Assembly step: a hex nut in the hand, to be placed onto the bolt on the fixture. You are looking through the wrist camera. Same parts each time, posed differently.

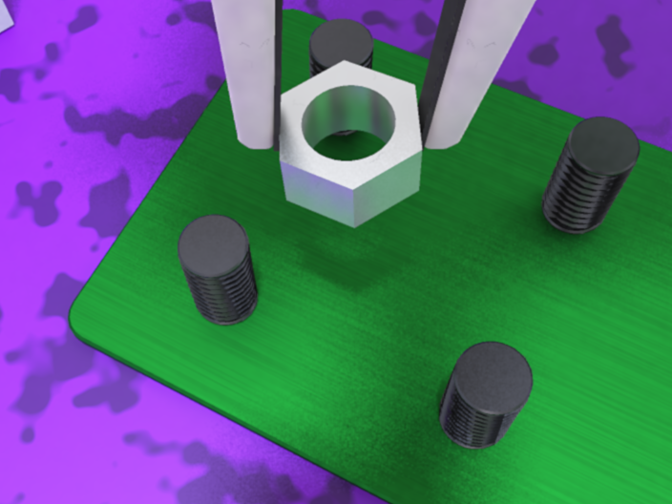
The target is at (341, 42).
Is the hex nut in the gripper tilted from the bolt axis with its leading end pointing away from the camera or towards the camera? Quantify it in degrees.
2 deg towards

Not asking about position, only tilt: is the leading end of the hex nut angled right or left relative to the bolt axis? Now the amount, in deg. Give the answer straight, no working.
3 deg right

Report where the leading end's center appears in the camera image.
(350, 165)

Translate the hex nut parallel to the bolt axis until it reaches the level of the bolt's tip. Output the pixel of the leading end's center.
(348, 211)

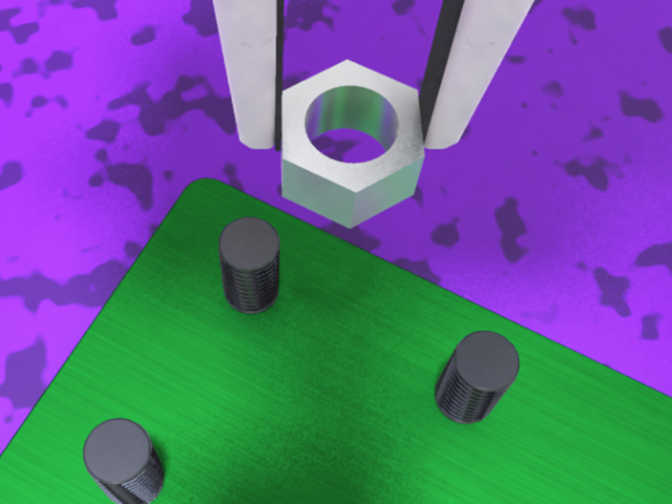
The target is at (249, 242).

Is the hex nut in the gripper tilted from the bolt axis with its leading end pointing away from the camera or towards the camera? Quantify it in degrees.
0 deg

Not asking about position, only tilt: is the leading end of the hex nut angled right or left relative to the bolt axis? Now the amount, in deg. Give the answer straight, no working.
0 deg

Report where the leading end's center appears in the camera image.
(345, 164)

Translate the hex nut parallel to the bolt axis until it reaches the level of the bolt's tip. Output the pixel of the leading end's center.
(330, 270)
